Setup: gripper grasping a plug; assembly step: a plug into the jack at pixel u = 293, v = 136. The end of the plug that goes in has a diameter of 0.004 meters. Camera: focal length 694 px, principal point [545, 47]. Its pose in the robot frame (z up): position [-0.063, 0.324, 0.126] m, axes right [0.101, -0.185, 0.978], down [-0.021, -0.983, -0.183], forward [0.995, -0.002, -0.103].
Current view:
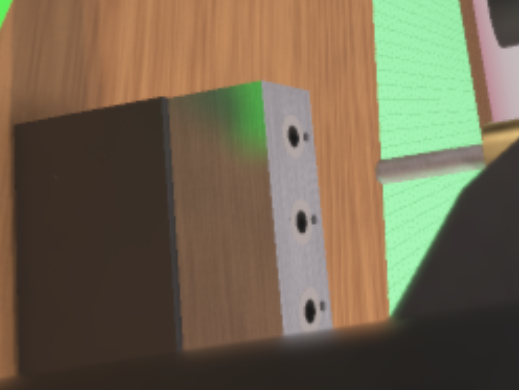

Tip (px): [378, 172]
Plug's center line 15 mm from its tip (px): [470, 158]
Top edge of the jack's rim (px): [291, 125]
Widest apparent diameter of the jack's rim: 23 px
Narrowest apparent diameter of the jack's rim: 11 px
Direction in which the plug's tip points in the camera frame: [-0.99, 0.16, 0.05]
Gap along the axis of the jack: 29.4 mm
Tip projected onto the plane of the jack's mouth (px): [206, 202]
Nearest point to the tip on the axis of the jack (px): [427, 112]
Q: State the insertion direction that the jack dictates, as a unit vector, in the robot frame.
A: [0.00, 0.00, -1.00]
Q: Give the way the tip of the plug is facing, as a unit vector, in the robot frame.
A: [-0.05, 0.02, -1.00]
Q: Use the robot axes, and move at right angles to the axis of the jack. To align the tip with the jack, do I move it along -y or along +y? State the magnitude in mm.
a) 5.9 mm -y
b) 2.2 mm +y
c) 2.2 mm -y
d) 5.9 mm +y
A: d
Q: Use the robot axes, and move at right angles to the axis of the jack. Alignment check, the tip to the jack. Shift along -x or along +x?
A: +x
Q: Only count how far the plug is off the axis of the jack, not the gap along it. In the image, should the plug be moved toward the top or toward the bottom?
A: Top
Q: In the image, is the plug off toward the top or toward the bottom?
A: Bottom
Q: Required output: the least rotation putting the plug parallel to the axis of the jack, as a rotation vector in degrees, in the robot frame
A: [-1, -3, 0]
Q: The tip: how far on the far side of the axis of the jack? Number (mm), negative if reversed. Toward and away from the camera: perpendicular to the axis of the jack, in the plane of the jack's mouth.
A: -32.4
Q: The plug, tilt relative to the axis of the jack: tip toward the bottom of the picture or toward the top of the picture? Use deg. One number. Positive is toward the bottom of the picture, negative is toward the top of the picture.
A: -1
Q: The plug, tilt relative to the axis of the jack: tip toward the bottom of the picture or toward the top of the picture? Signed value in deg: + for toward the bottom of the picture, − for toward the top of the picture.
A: -1
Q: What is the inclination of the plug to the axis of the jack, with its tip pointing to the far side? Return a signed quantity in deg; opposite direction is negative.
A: -3
